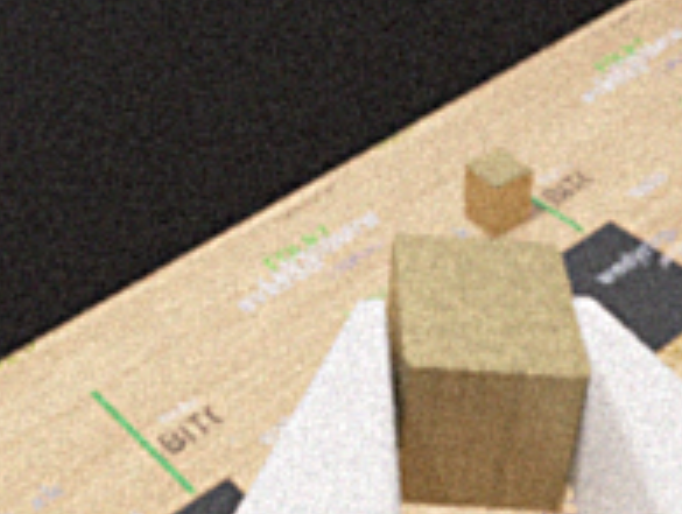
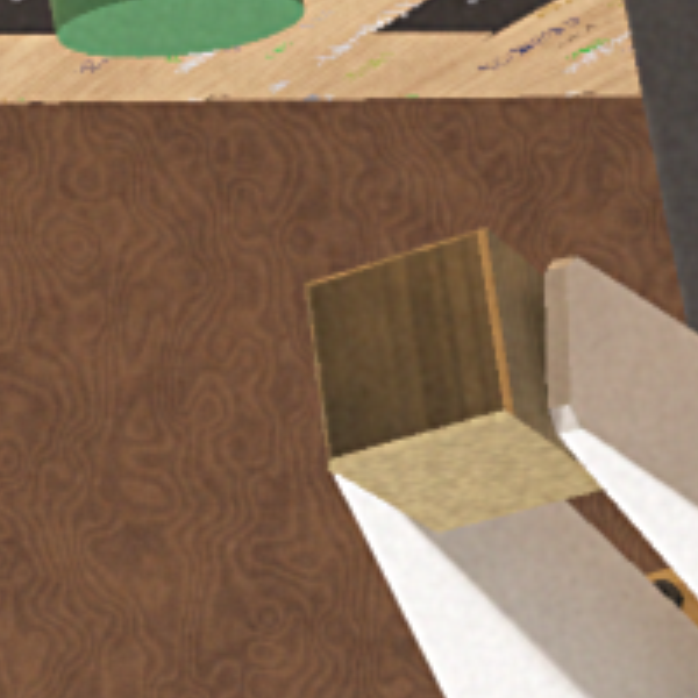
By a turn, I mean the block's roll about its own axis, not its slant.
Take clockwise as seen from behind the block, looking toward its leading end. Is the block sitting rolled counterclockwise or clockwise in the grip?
clockwise
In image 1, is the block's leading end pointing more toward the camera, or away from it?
away
